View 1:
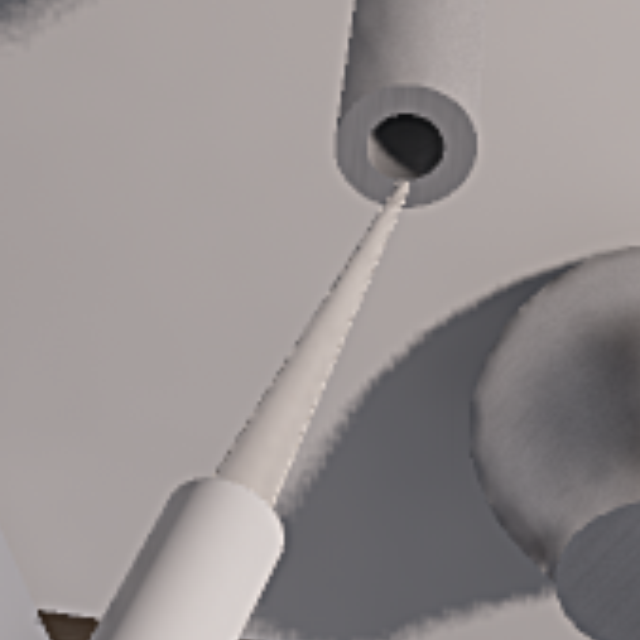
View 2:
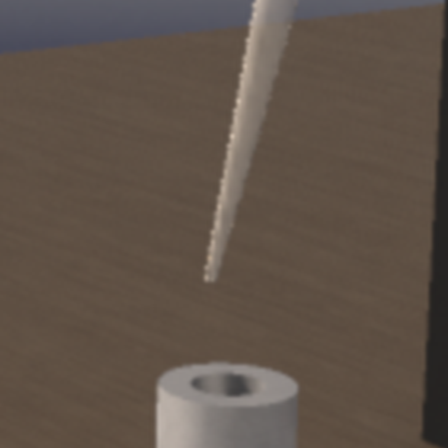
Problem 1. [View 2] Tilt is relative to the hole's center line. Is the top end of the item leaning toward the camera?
Yes

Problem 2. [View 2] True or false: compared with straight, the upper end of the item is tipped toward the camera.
True

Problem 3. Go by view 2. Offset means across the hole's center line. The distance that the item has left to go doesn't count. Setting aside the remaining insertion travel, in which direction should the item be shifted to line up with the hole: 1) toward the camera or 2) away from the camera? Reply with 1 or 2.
2

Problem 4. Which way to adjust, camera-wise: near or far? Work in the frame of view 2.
Far.

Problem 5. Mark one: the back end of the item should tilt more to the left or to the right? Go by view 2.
left

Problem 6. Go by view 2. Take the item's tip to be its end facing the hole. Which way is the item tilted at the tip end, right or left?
Left

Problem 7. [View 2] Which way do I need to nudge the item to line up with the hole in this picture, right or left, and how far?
Right, 2.3 mm

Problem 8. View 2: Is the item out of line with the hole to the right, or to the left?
left
